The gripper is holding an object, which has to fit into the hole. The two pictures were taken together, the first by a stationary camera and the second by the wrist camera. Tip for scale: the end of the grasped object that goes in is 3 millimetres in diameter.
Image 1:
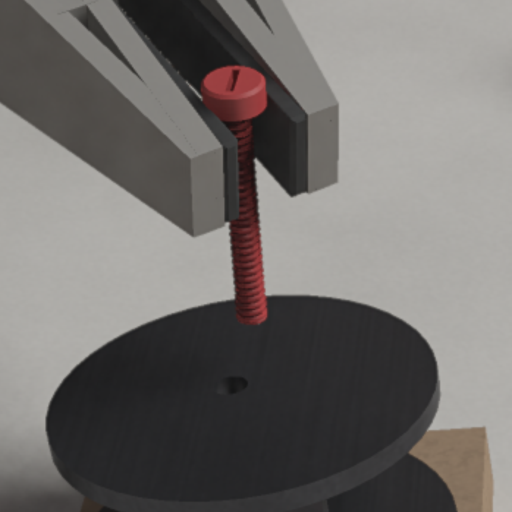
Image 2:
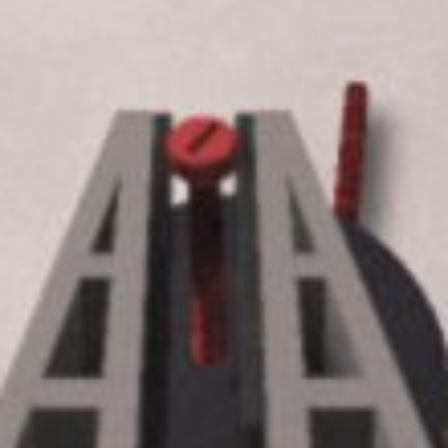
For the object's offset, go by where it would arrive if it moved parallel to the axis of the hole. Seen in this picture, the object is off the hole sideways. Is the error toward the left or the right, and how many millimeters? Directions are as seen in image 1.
Toward the right, 3.1 mm
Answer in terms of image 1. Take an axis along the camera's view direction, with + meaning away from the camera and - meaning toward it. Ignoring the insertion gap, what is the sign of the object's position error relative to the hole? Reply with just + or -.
+
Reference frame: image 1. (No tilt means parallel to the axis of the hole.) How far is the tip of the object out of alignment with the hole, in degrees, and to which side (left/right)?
4 degrees, left
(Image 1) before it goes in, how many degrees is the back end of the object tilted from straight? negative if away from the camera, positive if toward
+7°
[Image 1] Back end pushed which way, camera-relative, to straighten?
Away from the camera.
